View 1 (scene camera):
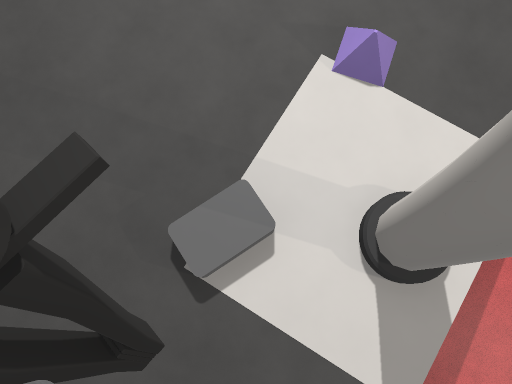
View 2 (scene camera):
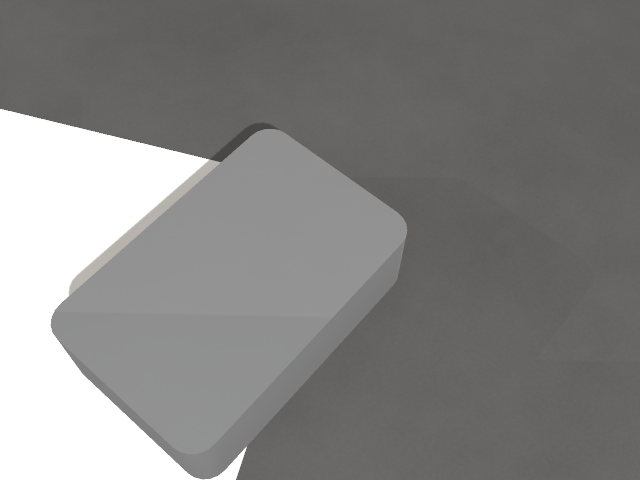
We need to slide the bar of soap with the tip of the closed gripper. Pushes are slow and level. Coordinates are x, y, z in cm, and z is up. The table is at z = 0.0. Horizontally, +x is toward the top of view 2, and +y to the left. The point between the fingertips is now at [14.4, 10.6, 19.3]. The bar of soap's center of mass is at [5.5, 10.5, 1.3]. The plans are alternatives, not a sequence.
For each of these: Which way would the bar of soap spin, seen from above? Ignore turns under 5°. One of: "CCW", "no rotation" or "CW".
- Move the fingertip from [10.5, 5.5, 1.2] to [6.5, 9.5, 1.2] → no rotation
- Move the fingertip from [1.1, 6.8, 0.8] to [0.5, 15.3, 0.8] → CW
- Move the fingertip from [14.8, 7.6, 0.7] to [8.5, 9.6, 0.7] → no rotation
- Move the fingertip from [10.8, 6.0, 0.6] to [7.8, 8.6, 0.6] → no rotation
